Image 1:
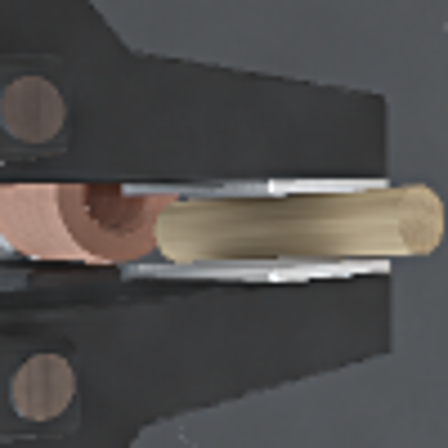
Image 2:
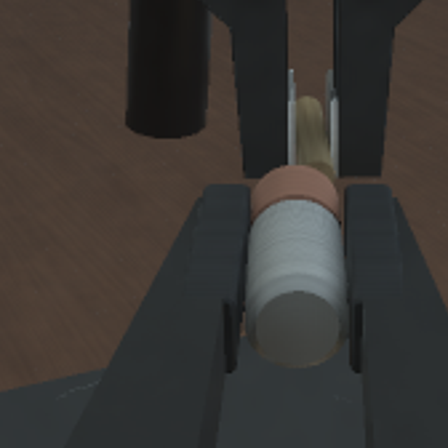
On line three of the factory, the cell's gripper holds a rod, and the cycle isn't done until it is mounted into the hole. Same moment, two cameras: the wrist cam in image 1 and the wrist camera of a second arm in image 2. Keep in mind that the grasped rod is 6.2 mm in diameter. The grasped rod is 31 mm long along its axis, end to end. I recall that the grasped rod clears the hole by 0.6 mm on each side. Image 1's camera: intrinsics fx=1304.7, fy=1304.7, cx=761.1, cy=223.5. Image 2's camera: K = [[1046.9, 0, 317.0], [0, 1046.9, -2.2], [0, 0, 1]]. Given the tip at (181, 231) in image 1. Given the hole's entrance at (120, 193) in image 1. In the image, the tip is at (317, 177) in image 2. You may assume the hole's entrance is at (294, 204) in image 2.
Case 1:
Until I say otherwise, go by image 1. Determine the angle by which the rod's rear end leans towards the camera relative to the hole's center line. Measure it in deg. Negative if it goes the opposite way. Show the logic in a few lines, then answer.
If it were straight, the rod would be seen about 40° from end-on
It's seen about 40° from end-on
Its rear end leans 40 - 40 = 0°
So: 0
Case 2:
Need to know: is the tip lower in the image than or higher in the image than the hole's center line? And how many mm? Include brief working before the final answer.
Tip at (181, 231), hole at (120, 193)
Gap along the axis ≈ 9.5 mm
Pushed straight in, it lands at (118, 231)
Its miss has a component of 38.0 px toward the bottom of the picture
Scale that way ≈ 9.55 px/mm
Offset = 38.0 / 9.55 = 4.0 mm
So: 4.0 mm lower
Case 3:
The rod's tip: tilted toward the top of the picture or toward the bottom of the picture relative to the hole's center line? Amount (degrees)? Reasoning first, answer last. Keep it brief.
Tip at (181, 231)
30 mm back along its center line: (410, 220)
If it were straight, that would be at (410, 233)
The difference has a component of 12.7 px toward the top of the picture
At about 10.97 px/mm, that's 12.7 / 10.97 = 1.2 mm
Its rear end leans asin(1.2 / 30) = 2° that way, so its tip points toward the bottom of the picture
So: 2 degrees down
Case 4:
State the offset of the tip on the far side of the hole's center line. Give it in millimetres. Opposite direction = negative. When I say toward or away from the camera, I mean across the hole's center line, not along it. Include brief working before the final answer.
Image 1: tip at (181, 231), hole at (120, 193)
Image 2: tip at (317, 177), hole at (294, 204)
Let g be the gap along the axis, d the offset away from image 1's camera, and s the offset downward in image 1
s ≈ 4.0 mm
In image 1 it looks 5.5 mm out along the axis: 0.61 g + 0.79 d - 0.02 s = 5.5
In image 2 it looks 4.6 mm out along the axis: 0.45 g - 0.89 d + 0.01 s = 4.6
Solving: g = 9.5 mm, d = -0.3 mm
So: -0.3
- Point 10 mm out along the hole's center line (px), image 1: (186, 192)
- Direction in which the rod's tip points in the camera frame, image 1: [-0.89, 0.04, 0.44]
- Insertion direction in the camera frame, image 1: [-0.90, 0.00, 0.45]
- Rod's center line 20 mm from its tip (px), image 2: (310, 132)
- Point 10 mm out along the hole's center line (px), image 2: (294, 178)
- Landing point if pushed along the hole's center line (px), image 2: (319, 202)
